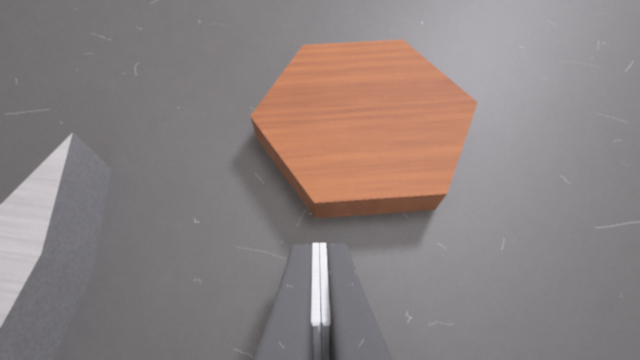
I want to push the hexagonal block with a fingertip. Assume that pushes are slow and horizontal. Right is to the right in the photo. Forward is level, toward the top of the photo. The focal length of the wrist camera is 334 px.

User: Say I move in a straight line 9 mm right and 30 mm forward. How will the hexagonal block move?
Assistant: It slides along with almost no turn.

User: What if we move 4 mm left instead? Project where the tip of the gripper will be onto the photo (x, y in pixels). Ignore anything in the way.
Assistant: (306, 262)

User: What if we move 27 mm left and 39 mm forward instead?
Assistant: (246, 155)

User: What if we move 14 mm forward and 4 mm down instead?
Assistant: (319, 223)
